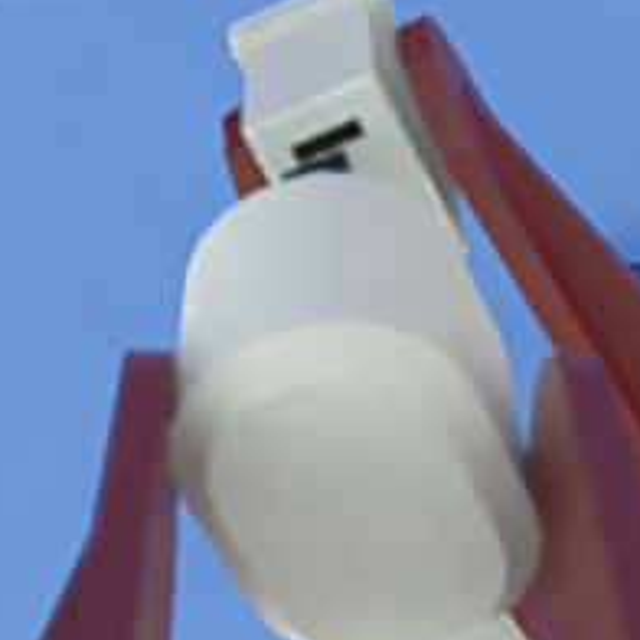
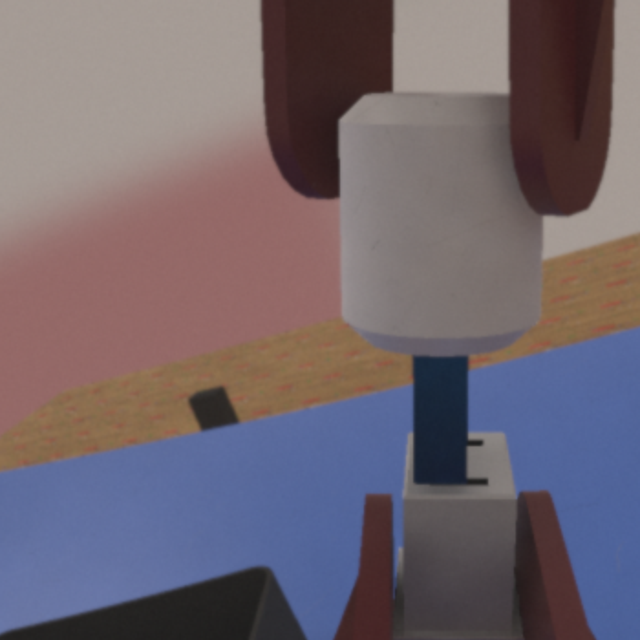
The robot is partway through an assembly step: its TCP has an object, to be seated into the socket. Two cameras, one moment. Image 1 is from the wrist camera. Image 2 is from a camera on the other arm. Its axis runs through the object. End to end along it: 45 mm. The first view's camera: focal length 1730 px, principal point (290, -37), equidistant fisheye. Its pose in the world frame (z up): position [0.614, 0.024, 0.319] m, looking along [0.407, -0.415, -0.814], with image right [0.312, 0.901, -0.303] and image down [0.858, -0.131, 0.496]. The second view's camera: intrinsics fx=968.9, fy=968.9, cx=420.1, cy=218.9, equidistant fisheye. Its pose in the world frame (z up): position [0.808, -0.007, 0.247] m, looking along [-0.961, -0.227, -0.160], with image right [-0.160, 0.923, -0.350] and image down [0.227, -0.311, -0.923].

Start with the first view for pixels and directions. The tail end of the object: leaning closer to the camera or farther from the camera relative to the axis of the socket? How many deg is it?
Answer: 0°
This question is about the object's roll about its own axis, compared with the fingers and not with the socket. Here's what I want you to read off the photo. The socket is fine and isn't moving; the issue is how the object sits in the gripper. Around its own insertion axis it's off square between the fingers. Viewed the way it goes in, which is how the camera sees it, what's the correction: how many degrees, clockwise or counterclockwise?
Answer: 26 degrees clockwise
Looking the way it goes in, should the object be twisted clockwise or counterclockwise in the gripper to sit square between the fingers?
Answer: It should be twisted clockwise in the gripper.
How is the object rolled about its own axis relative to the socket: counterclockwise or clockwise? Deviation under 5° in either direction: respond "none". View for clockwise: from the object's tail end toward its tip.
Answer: none
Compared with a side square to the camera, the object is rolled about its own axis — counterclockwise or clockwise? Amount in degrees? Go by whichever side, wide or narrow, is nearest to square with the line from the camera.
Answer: 22° counterclockwise
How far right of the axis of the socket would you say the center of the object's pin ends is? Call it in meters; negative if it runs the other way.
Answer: -0.0013
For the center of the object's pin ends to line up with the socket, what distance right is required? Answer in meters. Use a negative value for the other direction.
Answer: 0.0013
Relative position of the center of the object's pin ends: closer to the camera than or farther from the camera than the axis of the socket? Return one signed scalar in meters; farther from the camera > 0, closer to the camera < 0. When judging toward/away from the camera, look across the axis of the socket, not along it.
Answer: 0.0022
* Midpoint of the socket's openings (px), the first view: (357, 196)
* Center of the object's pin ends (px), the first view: (344, 220)
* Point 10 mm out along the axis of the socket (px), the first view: (361, 250)
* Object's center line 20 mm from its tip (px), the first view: (350, 337)
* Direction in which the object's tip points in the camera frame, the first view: [0.00, -0.35, 0.94]
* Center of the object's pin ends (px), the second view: (441, 462)
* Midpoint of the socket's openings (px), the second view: (458, 461)
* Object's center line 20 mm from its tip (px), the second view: (442, 306)
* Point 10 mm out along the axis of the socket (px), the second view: (459, 386)
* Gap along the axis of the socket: 0.0004 m
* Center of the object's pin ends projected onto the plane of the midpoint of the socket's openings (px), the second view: (441, 466)
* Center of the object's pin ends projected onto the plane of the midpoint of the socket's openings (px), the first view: (344, 218)
